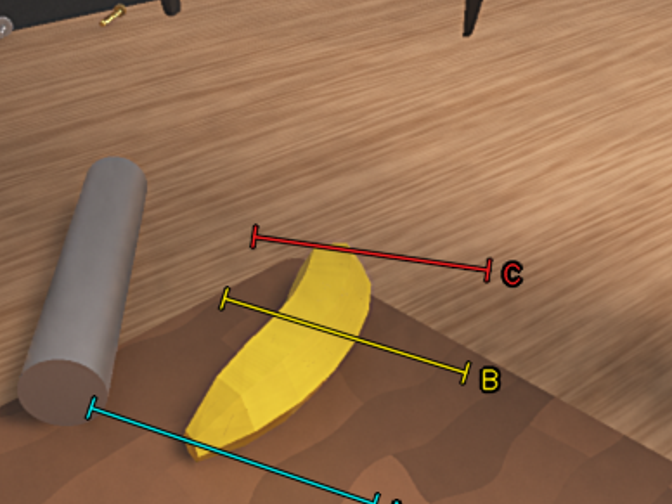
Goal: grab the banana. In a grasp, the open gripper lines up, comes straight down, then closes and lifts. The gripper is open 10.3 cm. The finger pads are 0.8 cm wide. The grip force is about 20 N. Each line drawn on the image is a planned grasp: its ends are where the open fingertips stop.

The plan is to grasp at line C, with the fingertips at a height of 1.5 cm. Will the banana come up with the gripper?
No
